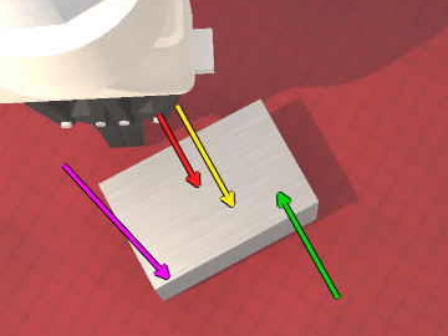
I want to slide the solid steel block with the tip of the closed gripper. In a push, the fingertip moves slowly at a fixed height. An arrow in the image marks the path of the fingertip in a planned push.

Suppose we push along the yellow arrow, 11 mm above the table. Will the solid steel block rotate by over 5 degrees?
Yes.

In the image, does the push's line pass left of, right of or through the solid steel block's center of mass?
Right of it

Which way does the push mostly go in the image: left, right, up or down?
down

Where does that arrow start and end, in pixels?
From (177, 106) to (232, 204)
